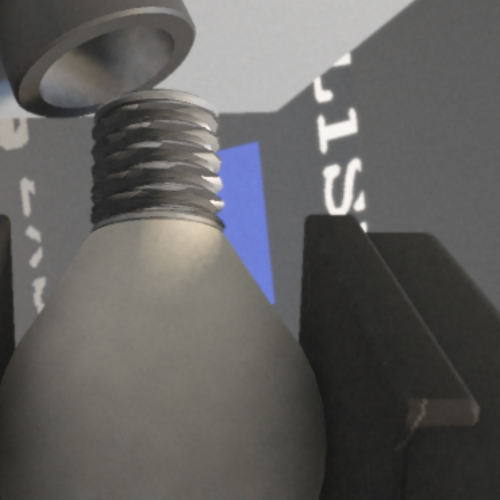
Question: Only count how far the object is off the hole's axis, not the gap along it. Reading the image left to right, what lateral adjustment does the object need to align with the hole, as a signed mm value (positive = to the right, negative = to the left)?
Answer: -3 mm
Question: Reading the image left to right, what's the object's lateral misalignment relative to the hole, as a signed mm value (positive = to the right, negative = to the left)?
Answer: +3 mm
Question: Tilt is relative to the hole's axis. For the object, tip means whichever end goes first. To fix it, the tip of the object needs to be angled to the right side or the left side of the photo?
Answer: It needs to be angled to the left side.
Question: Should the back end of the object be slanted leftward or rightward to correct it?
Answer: It should be slanted rightward.
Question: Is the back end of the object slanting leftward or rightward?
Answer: It slants leftward.
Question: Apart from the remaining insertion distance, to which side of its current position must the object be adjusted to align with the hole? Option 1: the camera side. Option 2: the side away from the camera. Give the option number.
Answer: 1
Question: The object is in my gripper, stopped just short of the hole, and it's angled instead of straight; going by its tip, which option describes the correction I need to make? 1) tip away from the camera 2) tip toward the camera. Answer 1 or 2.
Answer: 2
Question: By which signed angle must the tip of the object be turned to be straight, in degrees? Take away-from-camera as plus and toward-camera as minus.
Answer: -5°
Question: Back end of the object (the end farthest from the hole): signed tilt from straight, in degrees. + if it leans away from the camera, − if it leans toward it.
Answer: -5°
